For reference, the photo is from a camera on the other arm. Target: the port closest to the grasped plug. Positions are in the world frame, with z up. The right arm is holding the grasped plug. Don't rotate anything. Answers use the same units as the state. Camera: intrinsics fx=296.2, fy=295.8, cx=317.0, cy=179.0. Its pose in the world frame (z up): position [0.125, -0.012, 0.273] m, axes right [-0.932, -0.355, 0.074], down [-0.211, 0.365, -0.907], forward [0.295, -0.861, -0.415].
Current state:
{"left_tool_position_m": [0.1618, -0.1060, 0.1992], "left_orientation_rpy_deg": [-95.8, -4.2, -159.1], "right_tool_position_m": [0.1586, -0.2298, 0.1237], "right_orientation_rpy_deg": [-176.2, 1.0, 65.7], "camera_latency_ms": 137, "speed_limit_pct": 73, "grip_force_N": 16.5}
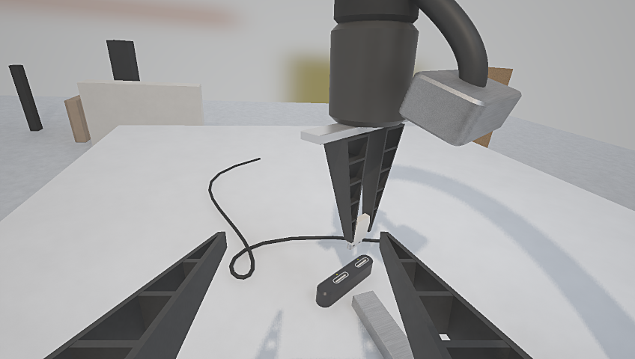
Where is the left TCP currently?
[0.1618, -0.1060, 0.1992]
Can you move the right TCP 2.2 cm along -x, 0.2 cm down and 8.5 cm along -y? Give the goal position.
[0.1366, -0.3148, 0.1217]
